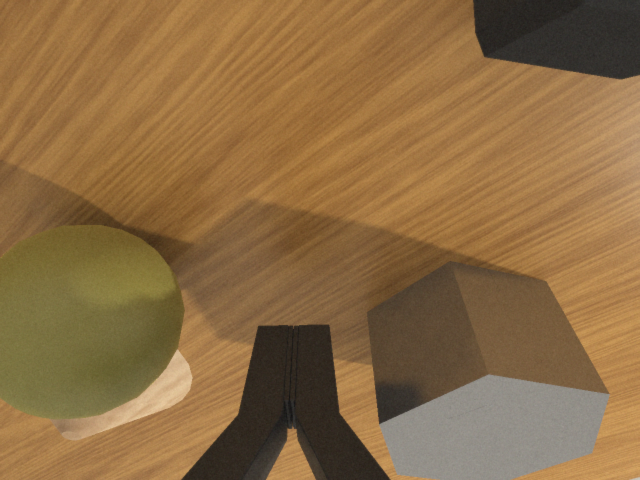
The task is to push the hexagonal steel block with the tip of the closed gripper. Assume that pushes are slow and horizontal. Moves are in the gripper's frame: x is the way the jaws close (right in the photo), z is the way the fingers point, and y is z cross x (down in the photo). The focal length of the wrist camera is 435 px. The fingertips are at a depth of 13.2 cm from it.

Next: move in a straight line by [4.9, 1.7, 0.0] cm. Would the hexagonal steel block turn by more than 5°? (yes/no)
no
